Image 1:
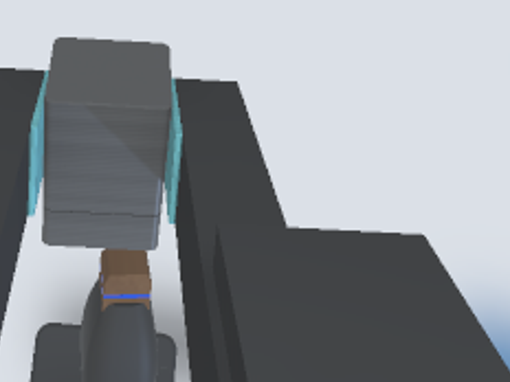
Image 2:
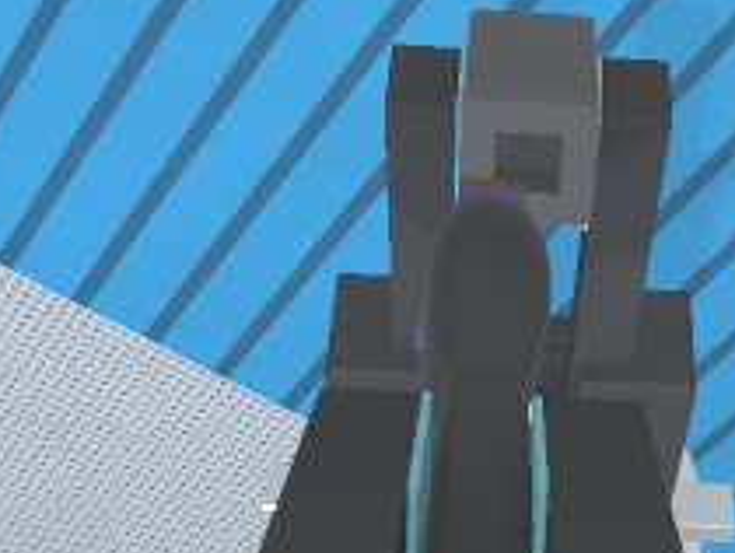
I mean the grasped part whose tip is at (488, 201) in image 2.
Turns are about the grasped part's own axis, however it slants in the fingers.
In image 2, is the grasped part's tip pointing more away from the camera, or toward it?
away
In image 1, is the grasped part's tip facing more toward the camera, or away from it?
toward
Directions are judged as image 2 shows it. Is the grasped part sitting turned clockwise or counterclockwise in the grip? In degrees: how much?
clockwise, 6°
